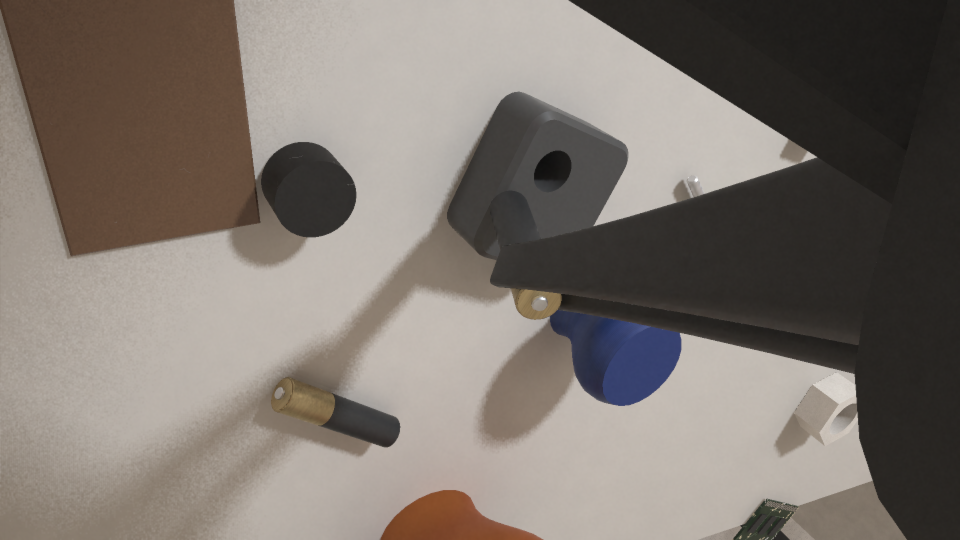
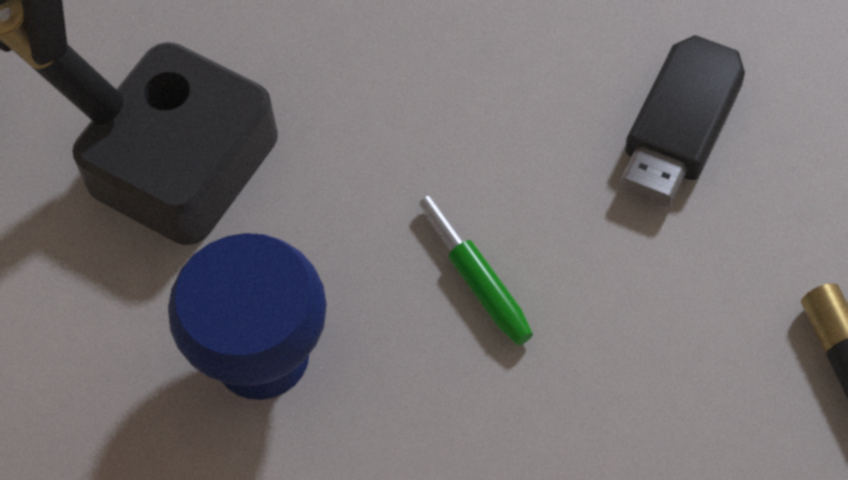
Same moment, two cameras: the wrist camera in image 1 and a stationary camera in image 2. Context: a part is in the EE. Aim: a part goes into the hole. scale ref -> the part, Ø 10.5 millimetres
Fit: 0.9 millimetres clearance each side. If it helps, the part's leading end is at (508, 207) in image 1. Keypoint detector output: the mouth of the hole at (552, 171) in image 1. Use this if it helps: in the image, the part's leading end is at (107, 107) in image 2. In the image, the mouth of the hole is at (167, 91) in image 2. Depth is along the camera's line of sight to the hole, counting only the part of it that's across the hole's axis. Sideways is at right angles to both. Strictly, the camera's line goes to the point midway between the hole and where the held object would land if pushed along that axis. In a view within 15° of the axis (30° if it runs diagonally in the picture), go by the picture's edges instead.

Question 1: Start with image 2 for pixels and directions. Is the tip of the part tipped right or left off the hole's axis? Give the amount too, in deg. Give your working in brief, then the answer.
Tip at (107, 107)
30 mm back along its center line: (40, 47)
If it were straight, that would be at (82, 42)
The difference has a component of 41.2 px left
At about 4.07 px/mm, that's 41.2 / 4.07 = 10.1 mm
Its back end leans asin(10.1 / 30) = 20° that way, so its tip points right
=> right, 20 deg

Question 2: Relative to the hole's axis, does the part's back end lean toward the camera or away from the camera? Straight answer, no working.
away

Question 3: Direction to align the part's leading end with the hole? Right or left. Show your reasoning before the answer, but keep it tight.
Tip at (107, 107), hole at (167, 91)
Gap along the axis ≈ 1.9 mm
Pushed straight in, it lands at (108, 111)
Its miss has a component of 61.8 px left
Scale that way ≈ 3.79 px/mm
Offset = 61.8 / 3.79 = 16.3 mm
=> right
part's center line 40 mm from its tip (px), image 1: (535, 291)
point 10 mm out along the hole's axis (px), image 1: (573, 186)
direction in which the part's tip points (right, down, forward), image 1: [-0.12, -0.54, 0.83]
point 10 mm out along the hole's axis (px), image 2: (160, 70)
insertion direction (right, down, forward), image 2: [0.03, 0.47, 0.88]
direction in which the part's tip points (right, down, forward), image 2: [0.40, 0.44, 0.81]
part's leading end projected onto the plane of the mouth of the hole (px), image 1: (505, 204)
